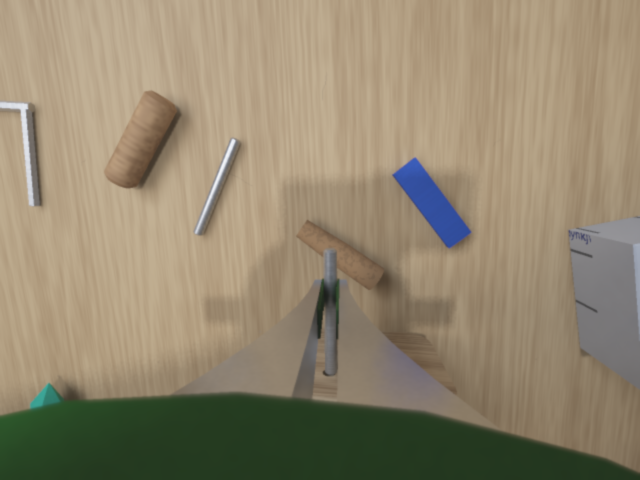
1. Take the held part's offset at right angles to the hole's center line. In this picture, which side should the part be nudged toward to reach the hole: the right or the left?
It should be nudged toward the left.

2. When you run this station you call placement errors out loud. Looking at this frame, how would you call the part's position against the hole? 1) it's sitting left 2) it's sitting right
2

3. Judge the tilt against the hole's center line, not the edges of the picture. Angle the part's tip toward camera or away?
toward

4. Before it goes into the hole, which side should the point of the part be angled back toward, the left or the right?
It should be angled back toward the left.
